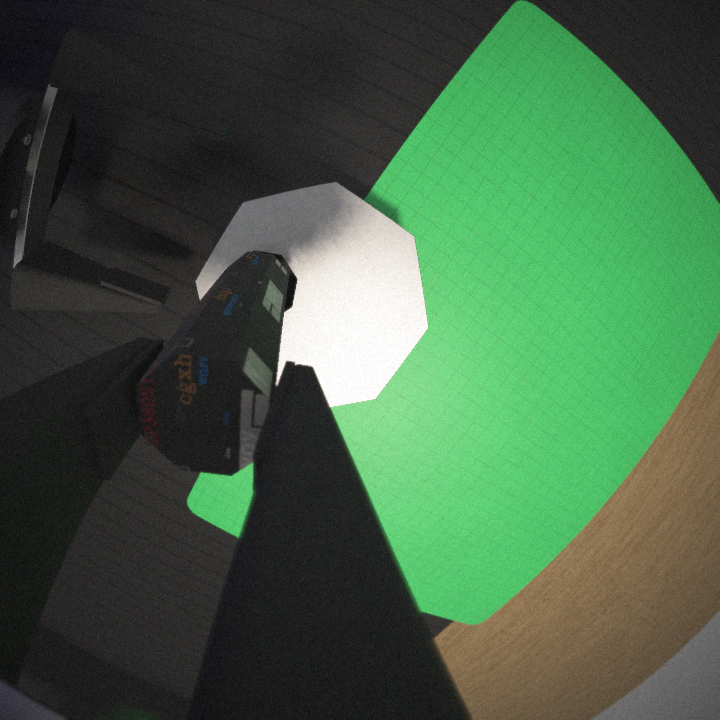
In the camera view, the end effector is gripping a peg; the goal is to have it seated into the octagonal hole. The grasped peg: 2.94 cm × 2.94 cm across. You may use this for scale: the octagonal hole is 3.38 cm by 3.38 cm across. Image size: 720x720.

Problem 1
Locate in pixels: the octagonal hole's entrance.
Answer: [261, 286]
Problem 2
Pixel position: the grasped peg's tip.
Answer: [256, 283]
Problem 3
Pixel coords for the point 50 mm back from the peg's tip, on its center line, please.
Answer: [241, 319]
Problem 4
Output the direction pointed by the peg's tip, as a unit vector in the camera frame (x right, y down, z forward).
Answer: [-0.14, -0.43, 0.89]
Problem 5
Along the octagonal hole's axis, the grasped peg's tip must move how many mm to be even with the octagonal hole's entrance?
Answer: Can't tell exactly when looking along the axis: about 0 to 19 mm. A side view would settle it.
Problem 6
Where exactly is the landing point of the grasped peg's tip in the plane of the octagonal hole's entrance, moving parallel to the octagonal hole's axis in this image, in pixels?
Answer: [259, 282]
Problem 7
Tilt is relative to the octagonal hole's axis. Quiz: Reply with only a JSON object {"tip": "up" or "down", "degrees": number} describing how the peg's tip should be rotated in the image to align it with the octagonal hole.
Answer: {"tip": "down", "degrees": 10}
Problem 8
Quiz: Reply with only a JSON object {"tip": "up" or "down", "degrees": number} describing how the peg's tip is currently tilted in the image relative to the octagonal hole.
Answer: {"tip": "up", "degrees": 10}
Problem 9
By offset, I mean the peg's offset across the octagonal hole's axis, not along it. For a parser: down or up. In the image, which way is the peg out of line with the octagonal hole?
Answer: up
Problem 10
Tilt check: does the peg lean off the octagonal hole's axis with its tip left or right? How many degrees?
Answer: Left, 6°
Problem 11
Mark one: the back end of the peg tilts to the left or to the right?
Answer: right
